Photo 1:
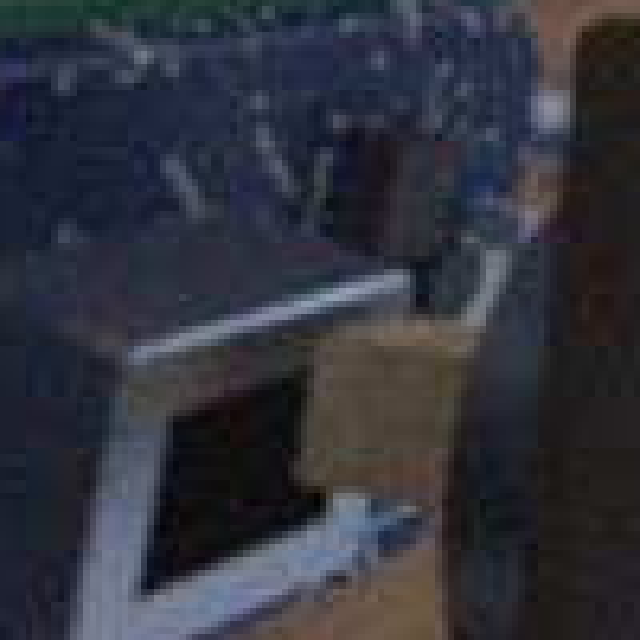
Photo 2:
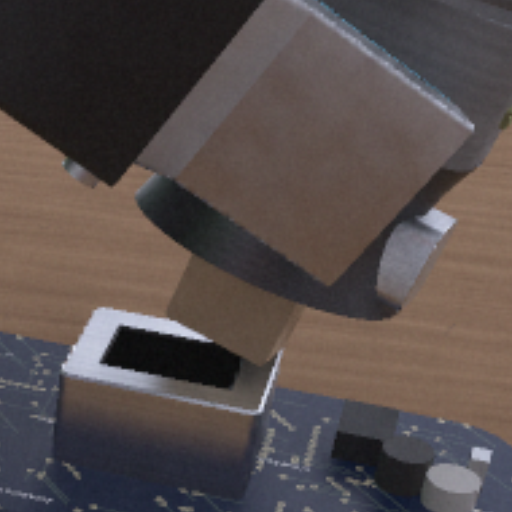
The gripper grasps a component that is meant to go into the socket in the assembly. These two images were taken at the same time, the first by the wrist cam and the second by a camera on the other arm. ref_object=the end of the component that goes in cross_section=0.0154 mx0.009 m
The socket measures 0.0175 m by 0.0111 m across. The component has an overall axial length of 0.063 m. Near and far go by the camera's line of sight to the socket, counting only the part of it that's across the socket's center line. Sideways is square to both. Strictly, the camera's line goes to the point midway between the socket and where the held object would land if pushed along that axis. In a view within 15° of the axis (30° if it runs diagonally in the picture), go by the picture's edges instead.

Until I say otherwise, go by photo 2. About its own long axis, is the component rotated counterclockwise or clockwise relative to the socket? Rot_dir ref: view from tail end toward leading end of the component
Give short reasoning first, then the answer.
Across its leading end, its midline runs from (177,309) to (270,358)
Matched to the socket, that would run from (174,312) to (272,355)
So it's rolled about 11° clockwise
So: clockwise

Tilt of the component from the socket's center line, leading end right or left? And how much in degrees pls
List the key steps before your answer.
Leading end at (223,333)
30 mm back along its center line: (322,133)
If it were straight, that would be at (260,127)
The difference has a component of 63.0 px right
At about 8.11 px/mm, that's 63.0 / 8.11 = 7.8 mm
Its tail end leans asin(7.8 / 30) = 15° that way, so its leading end points left
So: left, 15°

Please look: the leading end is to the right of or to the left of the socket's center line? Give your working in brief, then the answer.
Leading end at (223,333), socket at (173,356)
Gap along the axis ≈ 2.4 mm
Pushed straight in, it lands at (220,348)
Its miss has a component of 44.7 px right
Scale that way ≈ 7.38 px/mm
Offset = 44.7 / 7.38 = 6.1 mm
So: right

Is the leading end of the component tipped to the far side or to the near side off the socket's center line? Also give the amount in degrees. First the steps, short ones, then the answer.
If it were straight, the component would be seen about 62° from end-on
It's seen about 69° from end-on
Its tail end leans 69 - 62 = 7° to the far side, so its leading end points to the near side
So: near side, 7°

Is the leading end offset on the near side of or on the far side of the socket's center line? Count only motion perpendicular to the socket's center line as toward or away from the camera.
far side

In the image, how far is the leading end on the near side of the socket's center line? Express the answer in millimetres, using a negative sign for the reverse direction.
-3.9

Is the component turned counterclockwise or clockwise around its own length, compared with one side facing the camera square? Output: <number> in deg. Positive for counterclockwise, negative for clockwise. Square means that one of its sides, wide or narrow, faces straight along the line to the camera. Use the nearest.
-10

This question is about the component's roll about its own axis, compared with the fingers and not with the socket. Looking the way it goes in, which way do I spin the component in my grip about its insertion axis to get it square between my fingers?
Counterclockwise

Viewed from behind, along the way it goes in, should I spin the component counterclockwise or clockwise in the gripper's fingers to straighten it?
counterclockwise
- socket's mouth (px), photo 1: (254,470)
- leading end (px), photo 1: (354,394)
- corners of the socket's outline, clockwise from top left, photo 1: (172,417), (358,355), (326,516), (138,596)
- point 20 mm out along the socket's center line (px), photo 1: (516,603)
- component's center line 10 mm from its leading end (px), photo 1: (503,422)
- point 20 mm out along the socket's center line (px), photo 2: (195,224)
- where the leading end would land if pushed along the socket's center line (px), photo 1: (325,380)
